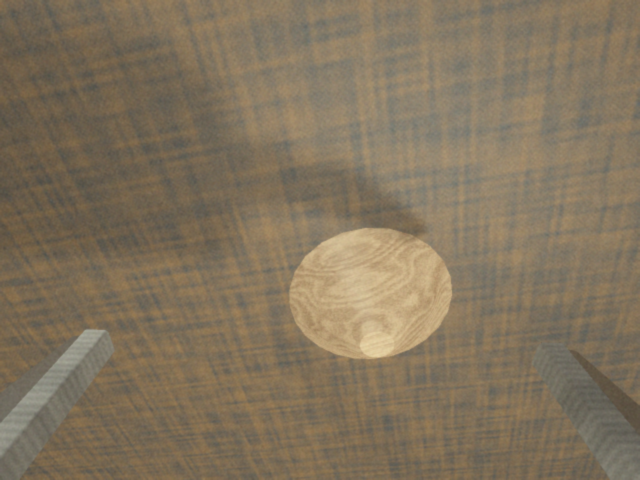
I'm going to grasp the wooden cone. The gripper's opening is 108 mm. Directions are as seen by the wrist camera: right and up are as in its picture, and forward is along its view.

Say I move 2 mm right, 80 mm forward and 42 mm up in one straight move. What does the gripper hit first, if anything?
The table

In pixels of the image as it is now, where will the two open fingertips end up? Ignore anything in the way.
(215, 207) and (435, 212)
